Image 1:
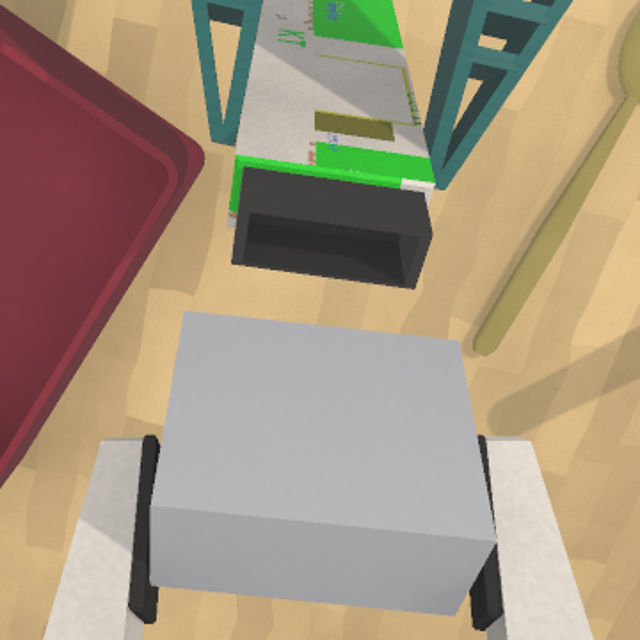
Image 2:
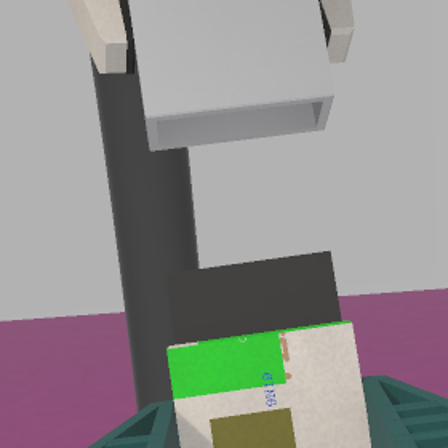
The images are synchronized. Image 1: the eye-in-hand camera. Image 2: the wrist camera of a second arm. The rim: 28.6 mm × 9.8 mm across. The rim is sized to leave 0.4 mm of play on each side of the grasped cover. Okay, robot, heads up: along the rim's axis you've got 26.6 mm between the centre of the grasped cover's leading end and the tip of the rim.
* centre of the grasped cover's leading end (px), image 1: (312, 367)
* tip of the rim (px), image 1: (329, 249)
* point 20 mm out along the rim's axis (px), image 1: (332, 332)
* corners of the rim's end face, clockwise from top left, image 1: (238, 207), (433, 234), (414, 289), (230, 264)
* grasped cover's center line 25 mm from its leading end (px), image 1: (313, 529)
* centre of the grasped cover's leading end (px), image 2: (239, 124)
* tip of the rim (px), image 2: (247, 269)
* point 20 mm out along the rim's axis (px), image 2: (230, 160)
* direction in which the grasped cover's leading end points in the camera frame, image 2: [0.15, 0.98, -0.15]
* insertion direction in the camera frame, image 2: [0.15, 0.98, -0.10]
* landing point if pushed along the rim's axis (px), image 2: (261, 268)
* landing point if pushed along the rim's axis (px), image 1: (311, 251)

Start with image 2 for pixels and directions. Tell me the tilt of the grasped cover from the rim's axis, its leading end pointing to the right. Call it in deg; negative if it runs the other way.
0

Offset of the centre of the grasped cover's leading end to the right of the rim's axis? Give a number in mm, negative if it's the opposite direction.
2.5

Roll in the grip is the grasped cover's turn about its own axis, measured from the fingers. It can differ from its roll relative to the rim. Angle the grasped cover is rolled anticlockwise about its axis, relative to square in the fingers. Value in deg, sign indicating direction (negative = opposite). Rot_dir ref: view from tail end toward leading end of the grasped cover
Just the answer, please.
-9

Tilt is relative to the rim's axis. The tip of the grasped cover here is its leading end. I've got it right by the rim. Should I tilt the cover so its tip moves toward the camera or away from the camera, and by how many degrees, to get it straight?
Tip away from the camera, 3°

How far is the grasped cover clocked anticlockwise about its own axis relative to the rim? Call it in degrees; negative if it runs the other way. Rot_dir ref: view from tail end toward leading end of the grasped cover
2
